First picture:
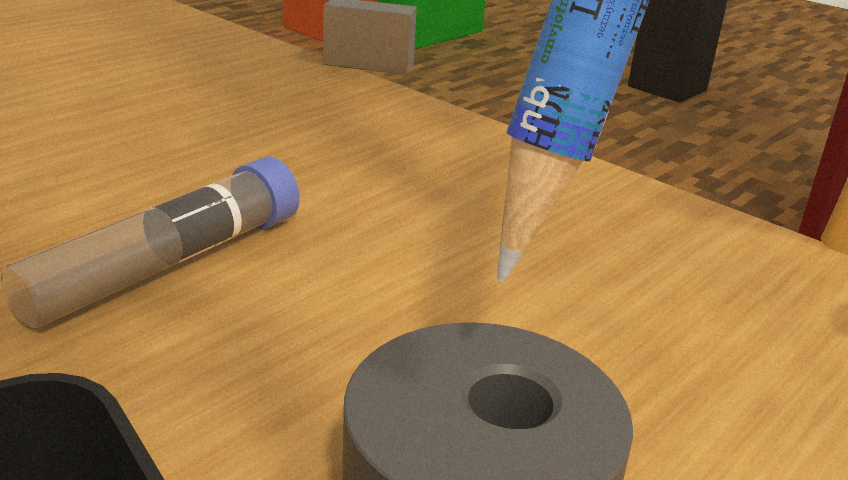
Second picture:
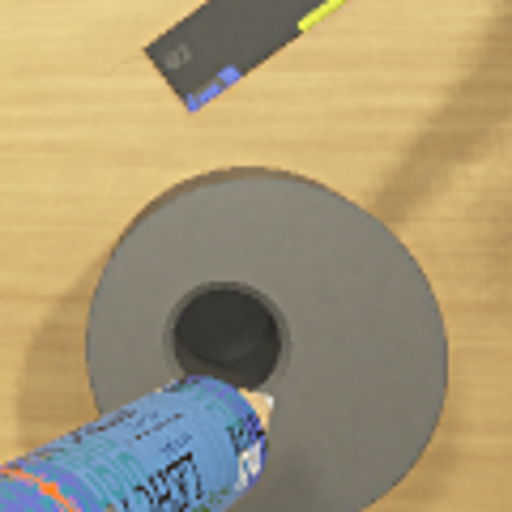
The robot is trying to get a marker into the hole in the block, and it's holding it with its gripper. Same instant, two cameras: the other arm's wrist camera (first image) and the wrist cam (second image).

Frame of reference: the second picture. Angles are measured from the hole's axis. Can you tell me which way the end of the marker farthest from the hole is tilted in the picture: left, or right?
Left

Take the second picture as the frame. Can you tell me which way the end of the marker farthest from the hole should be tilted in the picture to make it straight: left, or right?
Right

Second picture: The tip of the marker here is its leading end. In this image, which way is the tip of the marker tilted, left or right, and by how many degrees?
Right, 21 degrees

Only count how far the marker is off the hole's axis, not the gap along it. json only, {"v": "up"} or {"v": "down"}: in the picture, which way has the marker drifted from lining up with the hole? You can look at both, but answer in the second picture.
{"v": "down"}

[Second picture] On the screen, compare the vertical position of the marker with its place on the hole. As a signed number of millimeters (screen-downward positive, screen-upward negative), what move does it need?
-3 mm

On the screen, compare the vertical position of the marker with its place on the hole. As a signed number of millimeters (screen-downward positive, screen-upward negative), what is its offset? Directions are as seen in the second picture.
+3 mm

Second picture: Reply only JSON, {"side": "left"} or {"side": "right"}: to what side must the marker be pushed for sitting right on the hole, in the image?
{"side": "left"}
